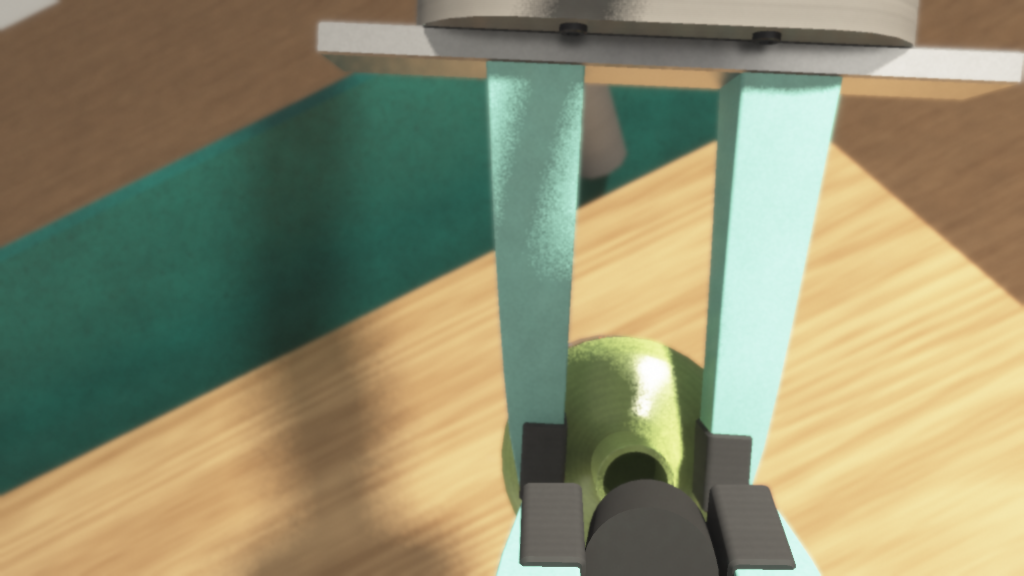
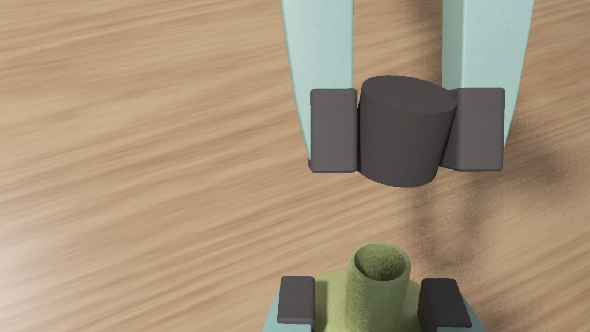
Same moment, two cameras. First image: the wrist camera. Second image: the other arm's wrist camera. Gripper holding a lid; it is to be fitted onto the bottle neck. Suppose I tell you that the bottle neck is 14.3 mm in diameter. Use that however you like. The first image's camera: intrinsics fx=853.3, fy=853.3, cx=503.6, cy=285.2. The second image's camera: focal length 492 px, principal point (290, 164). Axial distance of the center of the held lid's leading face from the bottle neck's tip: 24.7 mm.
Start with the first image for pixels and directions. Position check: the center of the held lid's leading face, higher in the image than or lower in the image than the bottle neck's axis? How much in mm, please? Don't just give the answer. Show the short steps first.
Leading end at (648, 538), bottle neck at (635, 484)
Gap along the axis ≈ 24.7 mm
Pushed straight on, it lands at (632, 503)
Its miss has a component of 19.5 px down in the image
Scale that way ≈ 5.61 px/mm
Offset = 19.5 / 5.61 = 3.5 mm
Answer: 3.5 mm lower
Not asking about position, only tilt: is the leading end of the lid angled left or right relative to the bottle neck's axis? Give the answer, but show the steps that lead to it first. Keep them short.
Leading end at (648, 538)
10 mm back along its center line: (649, 560)
If it were straight, that would be at (656, 556)
The difference has a component of 7.2 px left
At about 7.23 px/mm, that's 7.2 / 7.23 = 1.0 mm
Its tail end leans asin(1.0 / 10) = 6° that way, so its leading end points right
Answer: Right
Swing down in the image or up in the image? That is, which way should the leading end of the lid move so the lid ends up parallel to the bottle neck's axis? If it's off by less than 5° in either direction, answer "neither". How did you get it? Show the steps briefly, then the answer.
Leading end at (648, 538)
10 mm back along its center line: (649, 560)
If it were straight, that would be at (656, 556)
The difference has a component of 4.3 px down in the image
At about 7.26 px/mm, that's 4.3 / 7.26 = 0.6 mm
Its tail end leans asin(0.6 / 10) = 3° that way, so its leading end points up in the image
Answer: neither
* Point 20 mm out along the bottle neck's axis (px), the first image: (648, 508)
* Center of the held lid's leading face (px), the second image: (392, 163)
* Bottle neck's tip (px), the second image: (379, 261)
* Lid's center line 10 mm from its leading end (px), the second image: (402, 120)
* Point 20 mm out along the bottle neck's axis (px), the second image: (389, 192)
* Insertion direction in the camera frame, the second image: [0.00, 0.82, 0.57]
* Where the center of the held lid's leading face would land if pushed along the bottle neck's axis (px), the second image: (379, 250)
